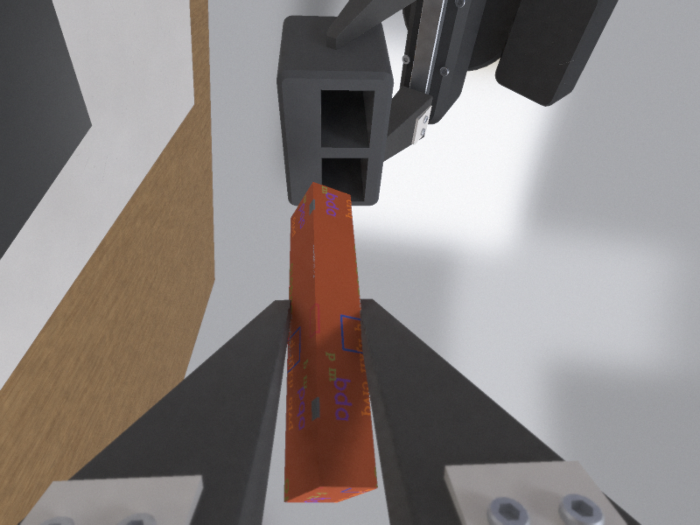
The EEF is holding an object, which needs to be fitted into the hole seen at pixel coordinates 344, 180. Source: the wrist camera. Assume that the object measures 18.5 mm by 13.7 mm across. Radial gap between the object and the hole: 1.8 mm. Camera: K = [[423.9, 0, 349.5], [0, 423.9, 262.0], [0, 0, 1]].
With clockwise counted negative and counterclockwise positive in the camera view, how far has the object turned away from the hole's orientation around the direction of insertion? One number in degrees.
-26°
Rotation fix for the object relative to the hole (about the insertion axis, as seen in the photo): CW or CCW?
CCW
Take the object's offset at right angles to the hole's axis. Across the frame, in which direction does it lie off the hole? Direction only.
left
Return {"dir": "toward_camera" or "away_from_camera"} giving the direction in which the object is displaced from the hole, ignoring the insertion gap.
{"dir": "toward_camera"}
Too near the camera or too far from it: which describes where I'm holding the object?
Too near the camera.
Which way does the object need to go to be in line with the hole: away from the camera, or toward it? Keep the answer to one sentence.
It needs to go away from the camera.
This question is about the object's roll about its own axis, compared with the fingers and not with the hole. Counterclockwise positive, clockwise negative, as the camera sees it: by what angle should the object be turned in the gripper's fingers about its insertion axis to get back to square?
26°
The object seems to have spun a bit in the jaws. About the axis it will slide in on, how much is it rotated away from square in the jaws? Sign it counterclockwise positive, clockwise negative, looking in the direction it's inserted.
-26°
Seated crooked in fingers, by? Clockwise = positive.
+26°
